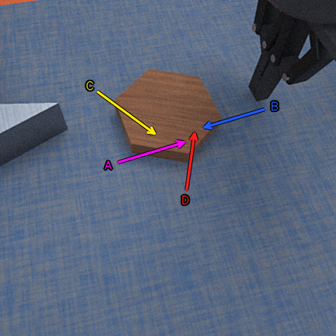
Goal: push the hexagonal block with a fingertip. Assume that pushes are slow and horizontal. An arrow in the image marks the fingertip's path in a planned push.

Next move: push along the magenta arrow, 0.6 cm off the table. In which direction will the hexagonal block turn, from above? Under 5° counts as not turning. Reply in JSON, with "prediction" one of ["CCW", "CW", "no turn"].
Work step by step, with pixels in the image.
The push goes from (118, 162) to (183, 142).
In the image, it goes mostly right.
The center of mass is at (166, 113).
The push's line passes below the center of mass.
Pushing right, below the center of mass, turns it counterclockwise.
Answer: {"prediction": "CCW"}
